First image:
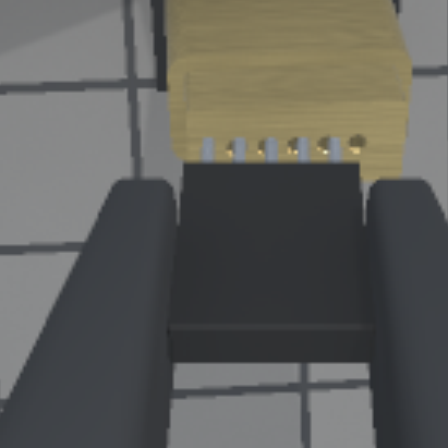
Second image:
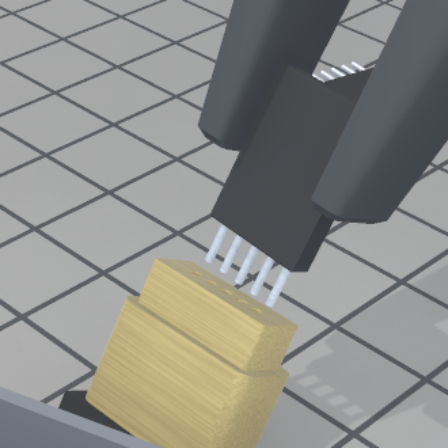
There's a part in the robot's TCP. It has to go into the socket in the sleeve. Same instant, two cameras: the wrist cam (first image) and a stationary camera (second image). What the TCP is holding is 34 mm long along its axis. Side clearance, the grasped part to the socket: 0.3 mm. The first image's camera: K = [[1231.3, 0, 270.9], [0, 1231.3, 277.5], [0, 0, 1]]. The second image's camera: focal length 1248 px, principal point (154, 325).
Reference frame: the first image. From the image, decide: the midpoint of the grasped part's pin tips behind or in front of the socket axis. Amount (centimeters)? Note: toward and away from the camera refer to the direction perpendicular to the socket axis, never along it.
0.32 cm in front
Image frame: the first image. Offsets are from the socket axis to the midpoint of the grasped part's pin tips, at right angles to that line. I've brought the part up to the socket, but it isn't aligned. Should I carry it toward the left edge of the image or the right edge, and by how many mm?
The right edge, 2.8 mm
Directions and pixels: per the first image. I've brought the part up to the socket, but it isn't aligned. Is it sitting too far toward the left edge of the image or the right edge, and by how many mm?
The left edge, 2.8 mm
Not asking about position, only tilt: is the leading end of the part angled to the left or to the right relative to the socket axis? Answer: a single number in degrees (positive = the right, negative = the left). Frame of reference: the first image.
4.2
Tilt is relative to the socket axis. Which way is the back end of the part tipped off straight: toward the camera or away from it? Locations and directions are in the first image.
The back end is tipped toward the camera.
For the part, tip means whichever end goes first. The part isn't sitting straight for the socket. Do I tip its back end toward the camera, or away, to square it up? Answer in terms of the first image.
Away
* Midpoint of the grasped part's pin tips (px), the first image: (271, 142)
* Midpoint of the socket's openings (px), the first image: (296, 145)
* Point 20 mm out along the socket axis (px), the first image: (315, 256)
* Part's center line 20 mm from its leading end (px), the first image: (271, 249)
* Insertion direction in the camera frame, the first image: [-0.08, -0.65, 0.76]
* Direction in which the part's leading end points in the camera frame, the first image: [0.00, -0.62, 0.79]
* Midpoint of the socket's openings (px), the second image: (226, 291)
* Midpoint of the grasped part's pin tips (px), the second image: (238, 282)
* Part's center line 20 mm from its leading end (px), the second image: (292, 173)
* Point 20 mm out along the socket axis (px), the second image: (274, 181)
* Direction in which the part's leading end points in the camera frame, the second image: [-0.40, 0.85, 0.35]
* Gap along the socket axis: 0.31 cm
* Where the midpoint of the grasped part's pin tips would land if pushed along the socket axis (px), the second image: (230, 299)
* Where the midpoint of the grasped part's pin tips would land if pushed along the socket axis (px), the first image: (269, 126)
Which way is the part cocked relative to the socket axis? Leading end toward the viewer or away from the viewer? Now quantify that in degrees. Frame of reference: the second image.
4.5 degrees away
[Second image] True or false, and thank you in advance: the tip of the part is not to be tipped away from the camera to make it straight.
True
